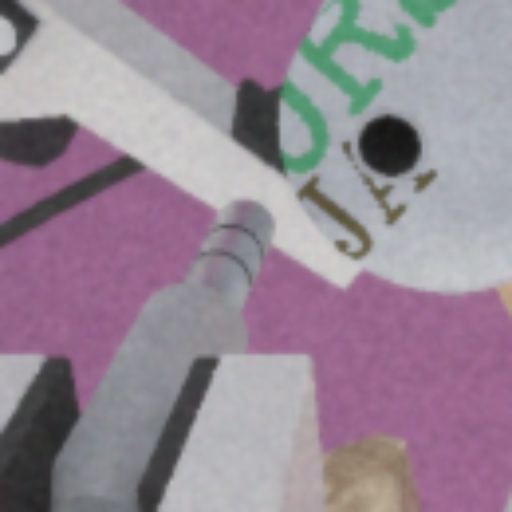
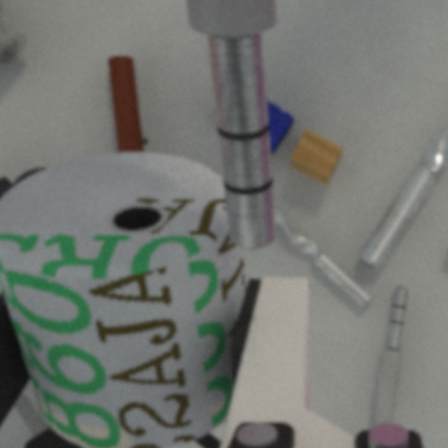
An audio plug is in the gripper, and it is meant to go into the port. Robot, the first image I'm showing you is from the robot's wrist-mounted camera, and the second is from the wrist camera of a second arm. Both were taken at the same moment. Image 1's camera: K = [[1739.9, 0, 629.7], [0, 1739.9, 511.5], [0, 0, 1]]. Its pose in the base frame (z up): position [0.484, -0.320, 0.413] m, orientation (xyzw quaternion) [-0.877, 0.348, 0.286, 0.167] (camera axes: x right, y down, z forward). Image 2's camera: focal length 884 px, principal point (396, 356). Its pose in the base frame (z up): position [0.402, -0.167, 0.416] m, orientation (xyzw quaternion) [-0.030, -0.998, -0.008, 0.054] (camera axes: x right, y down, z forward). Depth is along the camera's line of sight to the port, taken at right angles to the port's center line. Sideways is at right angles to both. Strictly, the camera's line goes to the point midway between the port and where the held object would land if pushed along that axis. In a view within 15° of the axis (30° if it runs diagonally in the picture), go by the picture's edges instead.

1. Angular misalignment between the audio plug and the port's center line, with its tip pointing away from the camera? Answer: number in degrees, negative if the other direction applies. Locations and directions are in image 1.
0

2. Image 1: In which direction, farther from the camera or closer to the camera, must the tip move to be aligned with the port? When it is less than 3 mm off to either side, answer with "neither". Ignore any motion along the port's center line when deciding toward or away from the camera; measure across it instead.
closer

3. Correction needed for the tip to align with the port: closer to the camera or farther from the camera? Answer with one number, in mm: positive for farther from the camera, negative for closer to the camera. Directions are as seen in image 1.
-15

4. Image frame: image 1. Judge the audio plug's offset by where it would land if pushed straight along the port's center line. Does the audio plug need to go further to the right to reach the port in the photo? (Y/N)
Y

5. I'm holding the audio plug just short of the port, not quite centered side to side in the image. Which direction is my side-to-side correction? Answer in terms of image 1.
Rightward.

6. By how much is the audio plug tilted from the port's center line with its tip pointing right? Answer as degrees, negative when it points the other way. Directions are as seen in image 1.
0

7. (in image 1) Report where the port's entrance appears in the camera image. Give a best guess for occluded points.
(390, 146)

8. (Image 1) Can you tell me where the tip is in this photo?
(247, 223)

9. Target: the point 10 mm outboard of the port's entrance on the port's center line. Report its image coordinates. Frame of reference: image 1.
(380, 176)

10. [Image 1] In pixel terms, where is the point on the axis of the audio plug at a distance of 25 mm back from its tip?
(203, 312)

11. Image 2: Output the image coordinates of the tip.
(253, 241)

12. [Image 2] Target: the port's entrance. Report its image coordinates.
(137, 218)

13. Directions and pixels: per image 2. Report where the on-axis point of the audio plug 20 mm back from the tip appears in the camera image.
(240, 103)

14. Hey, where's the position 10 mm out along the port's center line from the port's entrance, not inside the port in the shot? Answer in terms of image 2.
(125, 154)

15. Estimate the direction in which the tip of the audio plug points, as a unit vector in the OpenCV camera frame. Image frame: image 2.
[-0.02, 0.77, 0.63]

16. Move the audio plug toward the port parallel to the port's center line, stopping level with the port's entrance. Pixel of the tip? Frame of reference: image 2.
(253, 242)

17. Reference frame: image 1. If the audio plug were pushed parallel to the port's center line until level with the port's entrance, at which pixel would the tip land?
(248, 222)
